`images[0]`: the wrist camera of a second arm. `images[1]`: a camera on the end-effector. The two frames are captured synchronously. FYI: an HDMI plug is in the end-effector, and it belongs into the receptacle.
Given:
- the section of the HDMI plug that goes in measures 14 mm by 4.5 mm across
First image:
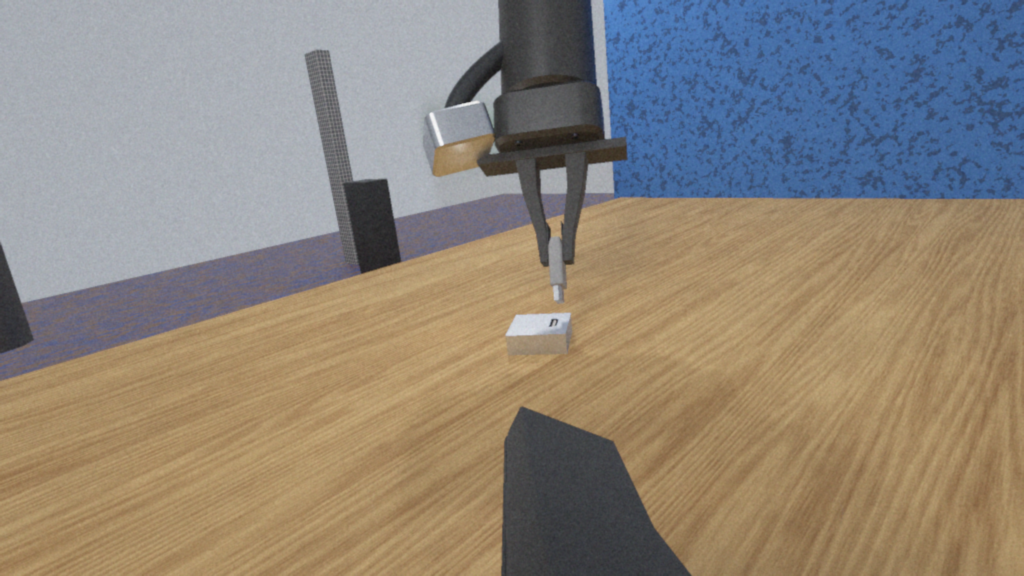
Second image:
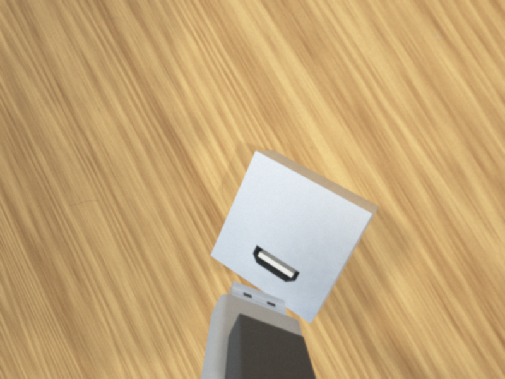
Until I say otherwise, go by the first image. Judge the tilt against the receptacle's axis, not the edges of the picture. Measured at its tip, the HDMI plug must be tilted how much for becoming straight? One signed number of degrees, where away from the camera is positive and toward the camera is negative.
+27.1°
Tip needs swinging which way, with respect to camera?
Away from the camera.
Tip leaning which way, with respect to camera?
Toward the camera.
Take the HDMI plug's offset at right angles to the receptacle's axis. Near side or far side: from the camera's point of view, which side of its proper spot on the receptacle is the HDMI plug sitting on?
Far side
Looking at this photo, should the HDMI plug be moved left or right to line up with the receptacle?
It should be moved left.
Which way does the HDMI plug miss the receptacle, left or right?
right
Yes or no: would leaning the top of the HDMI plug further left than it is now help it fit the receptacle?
yes
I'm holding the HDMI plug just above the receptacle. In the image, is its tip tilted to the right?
No
